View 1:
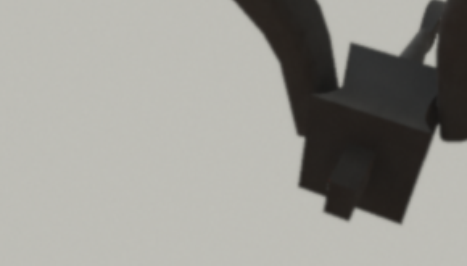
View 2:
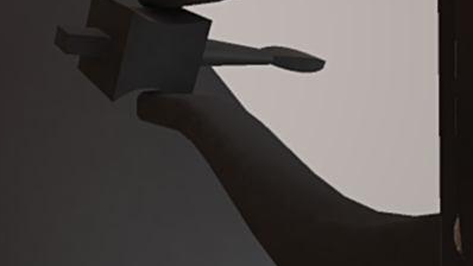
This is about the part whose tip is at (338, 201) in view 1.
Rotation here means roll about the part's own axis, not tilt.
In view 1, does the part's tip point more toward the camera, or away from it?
Toward
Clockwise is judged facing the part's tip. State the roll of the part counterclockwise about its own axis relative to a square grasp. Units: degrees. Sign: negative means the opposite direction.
-18
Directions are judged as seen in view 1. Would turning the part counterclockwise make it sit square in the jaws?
Yes
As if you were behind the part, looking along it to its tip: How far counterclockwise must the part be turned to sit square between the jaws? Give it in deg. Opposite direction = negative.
-18
